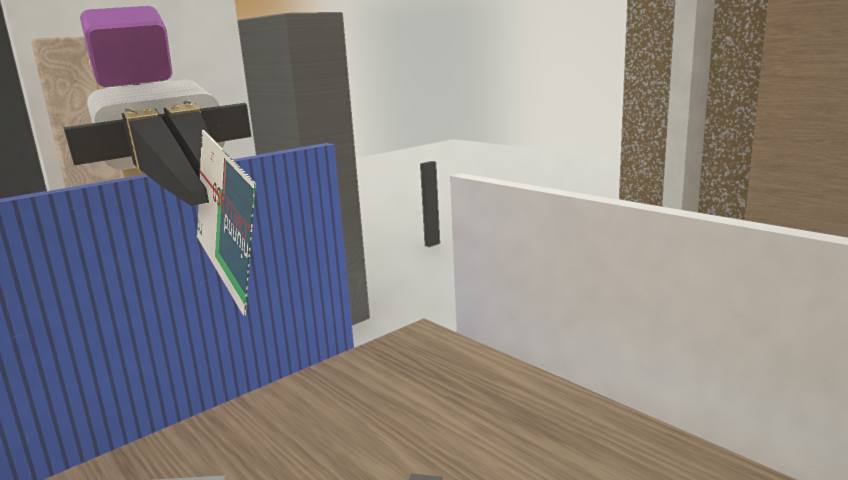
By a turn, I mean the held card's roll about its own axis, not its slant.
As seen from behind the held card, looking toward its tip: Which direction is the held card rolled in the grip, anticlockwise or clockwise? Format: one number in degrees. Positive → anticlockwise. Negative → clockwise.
12

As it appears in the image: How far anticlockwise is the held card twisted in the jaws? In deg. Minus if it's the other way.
-12

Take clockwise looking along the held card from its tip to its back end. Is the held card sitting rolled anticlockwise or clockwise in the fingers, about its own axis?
clockwise
